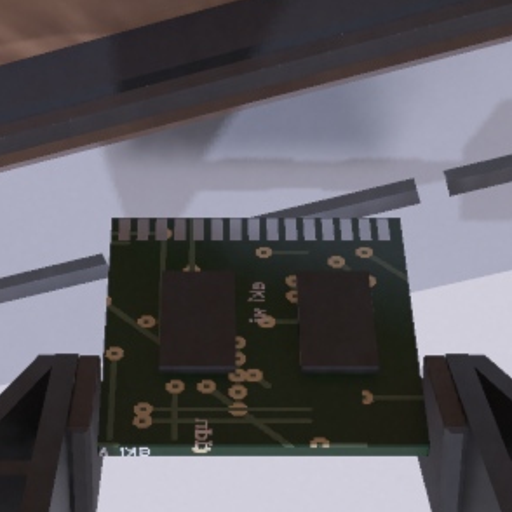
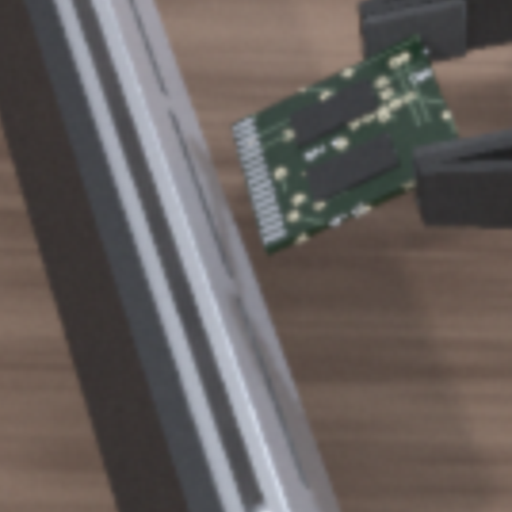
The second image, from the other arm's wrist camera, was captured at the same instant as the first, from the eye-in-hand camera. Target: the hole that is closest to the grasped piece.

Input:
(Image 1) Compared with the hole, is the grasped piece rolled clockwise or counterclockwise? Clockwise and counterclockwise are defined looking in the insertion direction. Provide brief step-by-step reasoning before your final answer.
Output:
Across its leading end, its midline runs from (112, 222) to (399, 222)
Matched to the hole, that would run from (120, 254) to (396, 188)
So it's rolled about 17° clockwise
=> clockwise
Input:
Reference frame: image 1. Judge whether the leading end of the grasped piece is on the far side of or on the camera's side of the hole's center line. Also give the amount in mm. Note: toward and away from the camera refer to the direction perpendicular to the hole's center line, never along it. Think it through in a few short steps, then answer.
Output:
Image 1: leading end at (255, 222), hole at (273, 225)
Image 2: leading end at (248, 188), hole at (200, 192)
Let g be the gap along the axis, d the offset away from image 1's camera, and s the offset to the right in image 1
s ≈ -1.9 mm
In image 1 it looks -0.4 mm out along the axis: 0.65 g + 0.76 d + 0.01 s = -0.4
In image 2 it looks 7.2 mm out along the axis: 0.98 g - 0.13 d - 0.14 s = 7.2
Solving: g = 6.3 mm, d = -5.9 mm
=> 5.9 mm to the camera's side
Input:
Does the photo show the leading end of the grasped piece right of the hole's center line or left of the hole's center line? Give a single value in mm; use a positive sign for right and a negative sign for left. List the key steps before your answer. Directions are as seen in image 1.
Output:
Leading end at (255, 222), hole at (273, 225)
Gap along the axis ≈ 6.3 mm
Pushed straight in, it lands at (254, 185)
Its miss has a component of 17.0 px left
Scale that way ≈ 8.81 px/mm
Offset = 17.0 / 8.81 = 1.9 mm
=> -1.9
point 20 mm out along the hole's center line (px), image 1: (278, 347)
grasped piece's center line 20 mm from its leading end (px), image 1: (260, 350)
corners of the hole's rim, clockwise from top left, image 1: (129, 246), (413, 177), (420, 203), (140, 270)
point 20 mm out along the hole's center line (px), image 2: (313, 138)
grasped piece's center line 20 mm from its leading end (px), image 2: (362, 134)
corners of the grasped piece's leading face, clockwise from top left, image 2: (229, 125), (234, 131), (268, 256), (264, 250)
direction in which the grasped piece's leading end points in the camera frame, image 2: [-0.82, 0.43, 0.38]
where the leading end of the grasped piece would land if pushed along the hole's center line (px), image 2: (213, 205)
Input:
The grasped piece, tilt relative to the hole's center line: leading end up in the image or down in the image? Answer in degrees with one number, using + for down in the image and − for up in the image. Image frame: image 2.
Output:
0
